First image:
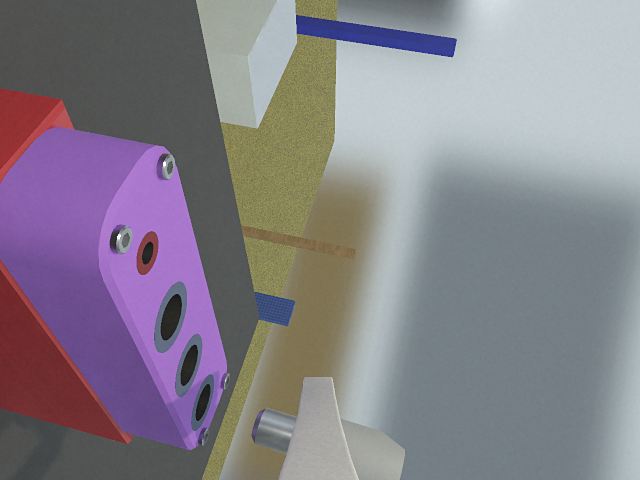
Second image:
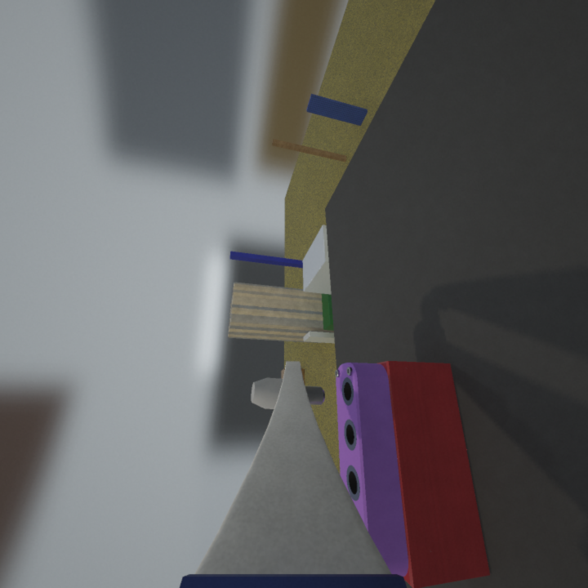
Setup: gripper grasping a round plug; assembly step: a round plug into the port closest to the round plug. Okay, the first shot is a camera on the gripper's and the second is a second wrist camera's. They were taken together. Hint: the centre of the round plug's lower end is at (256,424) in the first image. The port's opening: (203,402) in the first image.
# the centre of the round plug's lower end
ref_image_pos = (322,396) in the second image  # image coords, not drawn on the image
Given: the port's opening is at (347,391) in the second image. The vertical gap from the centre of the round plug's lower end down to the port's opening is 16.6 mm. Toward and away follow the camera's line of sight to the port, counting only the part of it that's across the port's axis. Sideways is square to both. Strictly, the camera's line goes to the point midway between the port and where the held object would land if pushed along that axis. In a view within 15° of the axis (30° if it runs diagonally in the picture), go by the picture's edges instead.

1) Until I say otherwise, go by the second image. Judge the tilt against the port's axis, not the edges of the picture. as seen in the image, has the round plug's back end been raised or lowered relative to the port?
it's been raised.
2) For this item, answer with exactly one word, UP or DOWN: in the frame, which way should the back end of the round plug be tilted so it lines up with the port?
DOWN
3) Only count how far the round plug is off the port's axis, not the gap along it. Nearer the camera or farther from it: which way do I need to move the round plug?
Farther from it.
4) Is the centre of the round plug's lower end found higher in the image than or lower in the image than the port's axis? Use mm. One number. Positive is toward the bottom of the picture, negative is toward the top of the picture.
2.7
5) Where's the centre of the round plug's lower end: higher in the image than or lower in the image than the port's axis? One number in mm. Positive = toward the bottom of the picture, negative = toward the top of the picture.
2.7
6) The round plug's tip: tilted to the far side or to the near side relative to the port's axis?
far side
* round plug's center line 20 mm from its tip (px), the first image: (328,447)
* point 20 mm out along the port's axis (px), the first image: (272,420)
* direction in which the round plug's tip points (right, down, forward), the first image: [-0.96, -0.25, 0.14]
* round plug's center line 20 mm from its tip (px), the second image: (287,394)
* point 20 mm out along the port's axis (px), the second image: (314,390)
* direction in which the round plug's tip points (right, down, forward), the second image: [0.96, 0.14, 0.25]
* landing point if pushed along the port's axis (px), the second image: (350,396)
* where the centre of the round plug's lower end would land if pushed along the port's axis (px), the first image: (197,408)
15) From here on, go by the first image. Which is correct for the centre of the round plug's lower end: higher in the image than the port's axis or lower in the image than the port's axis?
lower
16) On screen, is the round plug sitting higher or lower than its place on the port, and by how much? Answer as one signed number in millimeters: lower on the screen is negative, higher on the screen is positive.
-2.0 mm
